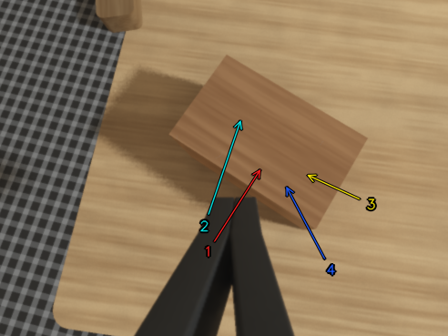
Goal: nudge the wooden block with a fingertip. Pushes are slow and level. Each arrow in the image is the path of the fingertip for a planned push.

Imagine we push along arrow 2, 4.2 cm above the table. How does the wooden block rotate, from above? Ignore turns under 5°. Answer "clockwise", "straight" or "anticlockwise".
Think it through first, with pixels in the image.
The push goes from [208, 214] to [240, 121].
In the image, it goes mostly up.
The center of mass is at [268, 148].
The push's line passes left of the center of mass.
Pushing up, left of the center of mass, turns it clockwise.
Answer: clockwise
